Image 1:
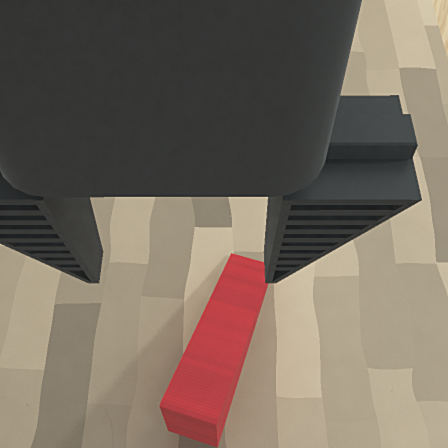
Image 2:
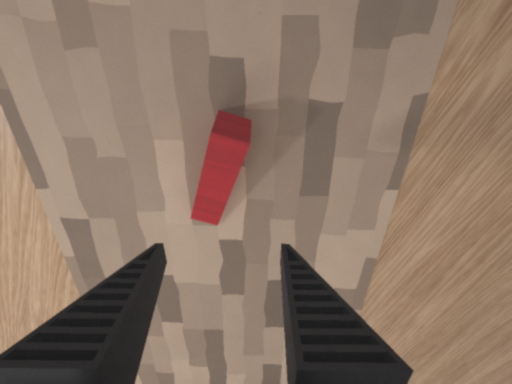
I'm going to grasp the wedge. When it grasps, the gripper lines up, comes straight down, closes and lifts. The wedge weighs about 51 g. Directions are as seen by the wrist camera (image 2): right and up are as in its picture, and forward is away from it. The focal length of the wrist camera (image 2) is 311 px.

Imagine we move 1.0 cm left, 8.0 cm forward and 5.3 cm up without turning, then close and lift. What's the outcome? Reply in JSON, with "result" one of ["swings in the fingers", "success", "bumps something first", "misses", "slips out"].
{"result": "success"}

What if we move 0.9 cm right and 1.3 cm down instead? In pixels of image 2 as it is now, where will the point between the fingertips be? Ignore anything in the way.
[240, 279]

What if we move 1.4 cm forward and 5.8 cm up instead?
[225, 138]

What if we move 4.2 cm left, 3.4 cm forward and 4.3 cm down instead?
[158, 314]

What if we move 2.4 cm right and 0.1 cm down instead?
[273, 254]

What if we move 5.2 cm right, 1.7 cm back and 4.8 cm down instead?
[338, 372]

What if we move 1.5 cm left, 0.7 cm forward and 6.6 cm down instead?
[195, 378]

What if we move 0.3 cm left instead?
[217, 253]

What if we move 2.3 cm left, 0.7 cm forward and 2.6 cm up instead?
[178, 199]
